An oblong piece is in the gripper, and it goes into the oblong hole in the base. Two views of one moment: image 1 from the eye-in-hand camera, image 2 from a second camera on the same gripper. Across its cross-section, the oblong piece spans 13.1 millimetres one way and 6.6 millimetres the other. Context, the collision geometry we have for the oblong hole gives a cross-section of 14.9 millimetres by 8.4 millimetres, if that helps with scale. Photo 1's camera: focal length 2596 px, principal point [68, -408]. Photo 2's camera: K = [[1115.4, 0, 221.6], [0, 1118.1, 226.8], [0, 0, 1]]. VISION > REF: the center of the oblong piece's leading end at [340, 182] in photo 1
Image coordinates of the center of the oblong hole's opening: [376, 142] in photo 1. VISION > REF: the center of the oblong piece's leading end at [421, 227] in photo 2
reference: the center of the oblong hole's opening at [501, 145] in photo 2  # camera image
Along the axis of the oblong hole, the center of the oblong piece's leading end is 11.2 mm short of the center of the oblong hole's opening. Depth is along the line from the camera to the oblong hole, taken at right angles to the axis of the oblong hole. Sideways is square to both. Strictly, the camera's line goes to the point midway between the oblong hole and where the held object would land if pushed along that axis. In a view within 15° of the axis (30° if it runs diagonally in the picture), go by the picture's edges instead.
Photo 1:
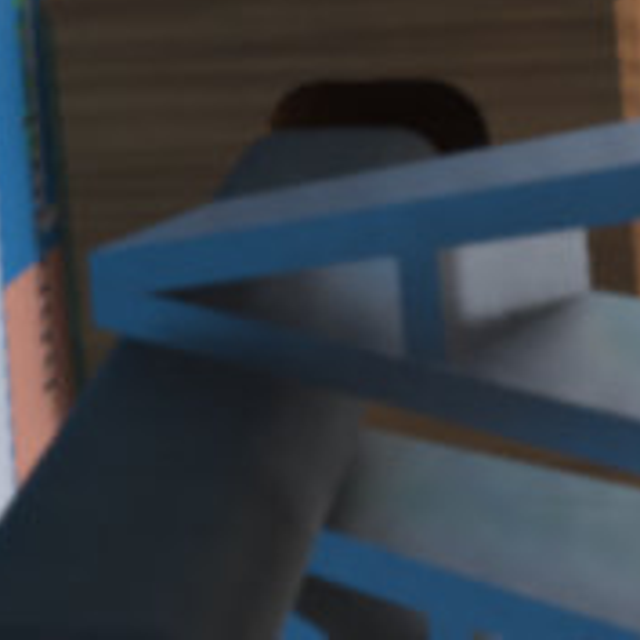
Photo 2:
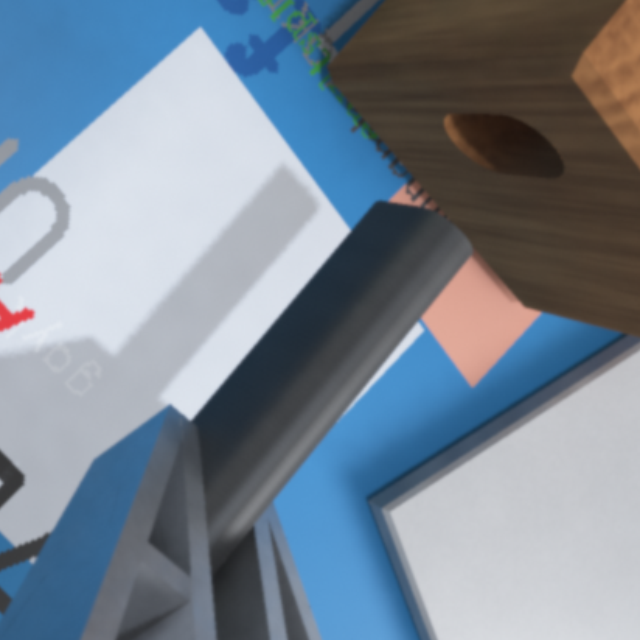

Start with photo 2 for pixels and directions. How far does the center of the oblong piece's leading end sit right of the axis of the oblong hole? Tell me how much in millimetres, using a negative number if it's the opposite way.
-1
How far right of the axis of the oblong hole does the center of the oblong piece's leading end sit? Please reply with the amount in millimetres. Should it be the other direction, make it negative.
-1
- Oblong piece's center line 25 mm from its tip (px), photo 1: [268, 321]
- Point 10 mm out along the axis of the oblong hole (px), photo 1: [353, 188]
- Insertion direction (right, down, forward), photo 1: [0.25, -0.08, 0.96]
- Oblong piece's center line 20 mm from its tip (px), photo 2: [283, 394]
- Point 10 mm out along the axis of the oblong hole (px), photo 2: [437, 224]
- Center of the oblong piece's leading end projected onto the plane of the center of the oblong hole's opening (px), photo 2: [493, 139]
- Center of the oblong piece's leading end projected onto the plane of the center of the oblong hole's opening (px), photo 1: [366, 132]
